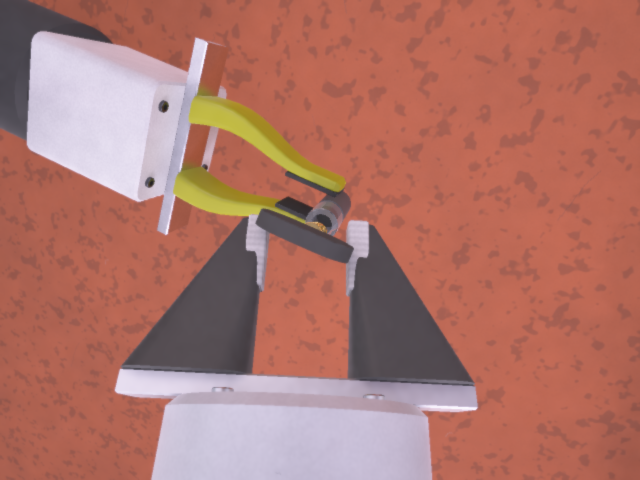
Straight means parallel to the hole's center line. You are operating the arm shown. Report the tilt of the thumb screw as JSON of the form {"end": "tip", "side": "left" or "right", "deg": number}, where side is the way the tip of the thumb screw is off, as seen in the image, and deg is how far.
{"end": "tip", "side": "left", "deg": 5}

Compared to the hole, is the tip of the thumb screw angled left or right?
Left.

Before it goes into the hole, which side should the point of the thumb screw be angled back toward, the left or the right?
It should be angled back toward the right.

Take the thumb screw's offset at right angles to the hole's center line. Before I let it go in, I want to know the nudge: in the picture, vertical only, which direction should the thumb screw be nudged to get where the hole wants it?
Down

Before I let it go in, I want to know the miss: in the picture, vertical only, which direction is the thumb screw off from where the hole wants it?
Up

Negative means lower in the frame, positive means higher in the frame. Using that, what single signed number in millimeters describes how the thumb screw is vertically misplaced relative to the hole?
+1.1 mm

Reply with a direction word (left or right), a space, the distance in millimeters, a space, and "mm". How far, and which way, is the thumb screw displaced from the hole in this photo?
right 1.3 mm

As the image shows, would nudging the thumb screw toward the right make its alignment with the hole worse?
Yes

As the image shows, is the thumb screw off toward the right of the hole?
Yes

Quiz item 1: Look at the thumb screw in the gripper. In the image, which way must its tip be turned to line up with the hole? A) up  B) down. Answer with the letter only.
A

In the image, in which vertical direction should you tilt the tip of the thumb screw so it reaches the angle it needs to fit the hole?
Up
